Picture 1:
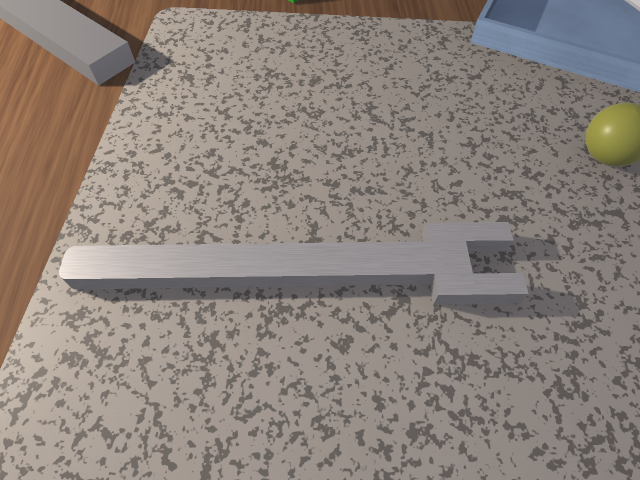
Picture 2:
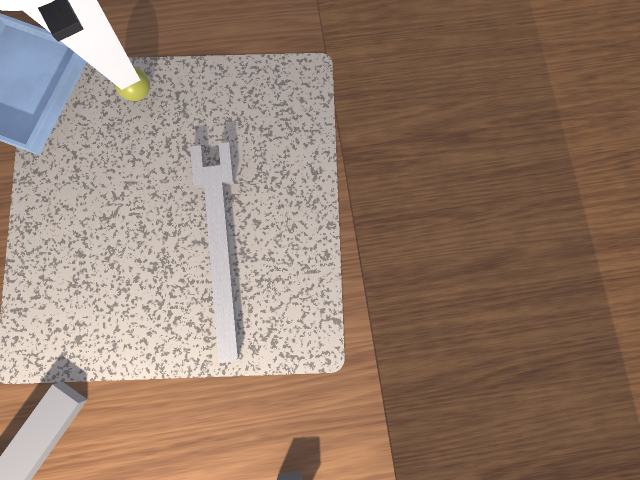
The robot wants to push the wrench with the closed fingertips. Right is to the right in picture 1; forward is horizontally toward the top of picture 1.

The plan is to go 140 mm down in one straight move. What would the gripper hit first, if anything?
The table
